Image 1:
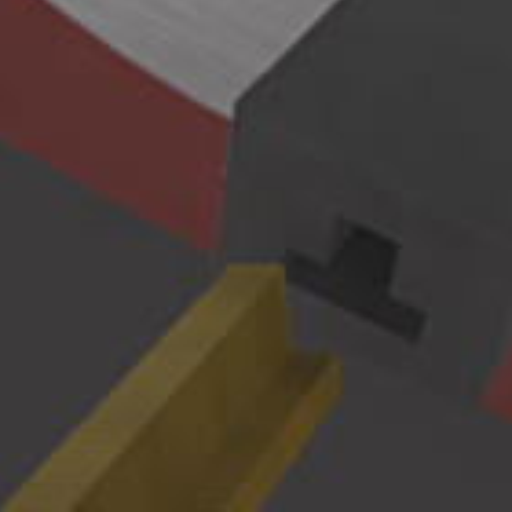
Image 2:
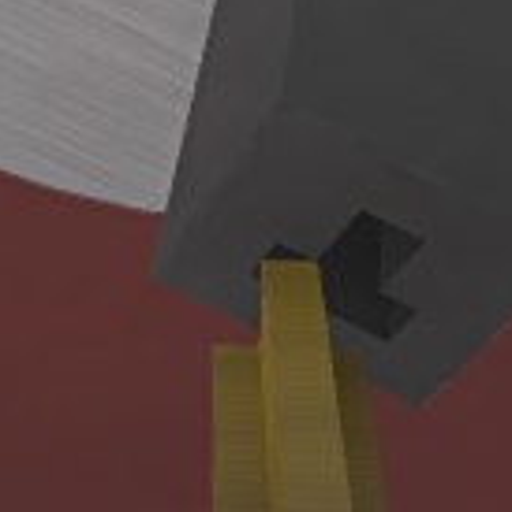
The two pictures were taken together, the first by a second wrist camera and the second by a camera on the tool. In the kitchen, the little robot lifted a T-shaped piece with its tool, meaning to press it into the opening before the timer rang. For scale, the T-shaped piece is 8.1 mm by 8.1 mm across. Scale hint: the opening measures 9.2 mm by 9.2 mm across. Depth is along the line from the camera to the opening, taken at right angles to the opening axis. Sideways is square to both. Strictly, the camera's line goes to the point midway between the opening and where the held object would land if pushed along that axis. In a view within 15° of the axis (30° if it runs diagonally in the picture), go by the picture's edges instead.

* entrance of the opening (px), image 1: (358, 271)
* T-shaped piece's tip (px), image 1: (266, 325)
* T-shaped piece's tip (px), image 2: (287, 323)
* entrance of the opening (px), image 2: (355, 268)
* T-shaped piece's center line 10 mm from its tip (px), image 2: (303, 489)
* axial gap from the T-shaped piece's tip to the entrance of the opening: 3 mm
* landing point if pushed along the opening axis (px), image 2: (294, 266)
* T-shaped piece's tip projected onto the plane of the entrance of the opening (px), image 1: (311, 270)
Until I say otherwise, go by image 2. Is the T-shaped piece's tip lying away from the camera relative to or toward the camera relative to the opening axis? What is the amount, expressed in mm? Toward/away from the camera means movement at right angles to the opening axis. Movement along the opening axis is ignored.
away, 1 mm
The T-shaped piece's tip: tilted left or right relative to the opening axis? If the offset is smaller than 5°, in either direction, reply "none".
left
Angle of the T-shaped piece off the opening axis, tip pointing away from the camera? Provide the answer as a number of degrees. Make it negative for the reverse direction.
15
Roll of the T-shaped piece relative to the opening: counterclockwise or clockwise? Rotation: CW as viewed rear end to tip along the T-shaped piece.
counterclockwise
